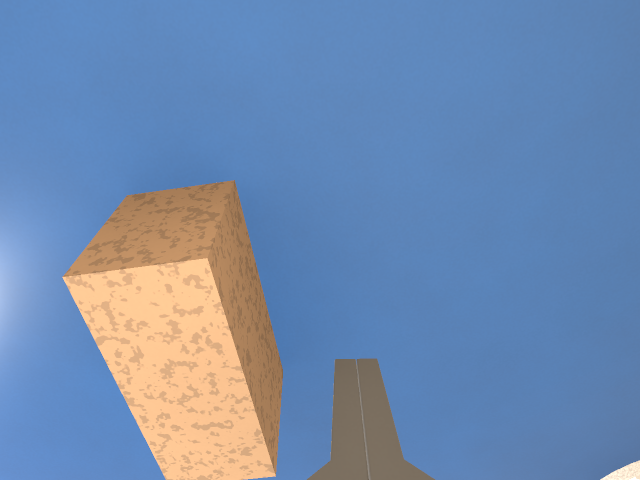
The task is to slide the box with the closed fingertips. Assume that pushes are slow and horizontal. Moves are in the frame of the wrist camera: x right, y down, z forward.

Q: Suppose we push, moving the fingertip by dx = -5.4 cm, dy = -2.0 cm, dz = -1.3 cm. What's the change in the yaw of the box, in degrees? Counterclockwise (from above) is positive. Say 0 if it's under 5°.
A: 40

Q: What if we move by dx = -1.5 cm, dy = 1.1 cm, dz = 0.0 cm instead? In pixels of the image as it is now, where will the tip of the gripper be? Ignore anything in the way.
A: (296, 417)

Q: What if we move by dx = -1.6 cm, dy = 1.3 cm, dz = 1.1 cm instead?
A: (295, 410)

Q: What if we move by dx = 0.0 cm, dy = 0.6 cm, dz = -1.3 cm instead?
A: (360, 416)

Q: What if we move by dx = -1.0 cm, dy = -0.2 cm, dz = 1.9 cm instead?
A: (314, 347)

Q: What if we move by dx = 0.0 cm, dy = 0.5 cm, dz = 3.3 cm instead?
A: (346, 359)

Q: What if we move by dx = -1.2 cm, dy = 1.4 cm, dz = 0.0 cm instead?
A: (307, 427)
